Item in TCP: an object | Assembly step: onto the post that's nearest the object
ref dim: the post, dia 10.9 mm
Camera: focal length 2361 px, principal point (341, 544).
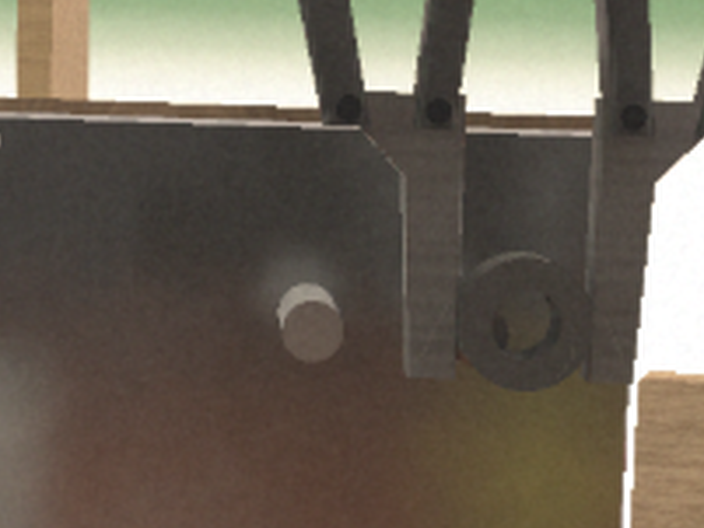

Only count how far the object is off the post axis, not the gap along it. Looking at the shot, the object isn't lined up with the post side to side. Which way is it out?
Right
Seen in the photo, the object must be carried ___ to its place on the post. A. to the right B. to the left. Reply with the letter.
B
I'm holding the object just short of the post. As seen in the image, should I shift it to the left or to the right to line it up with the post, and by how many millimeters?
To the left, 6.8 mm
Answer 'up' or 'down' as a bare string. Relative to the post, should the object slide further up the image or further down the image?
down
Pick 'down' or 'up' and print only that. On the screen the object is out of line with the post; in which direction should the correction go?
down
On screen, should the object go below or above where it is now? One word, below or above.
below
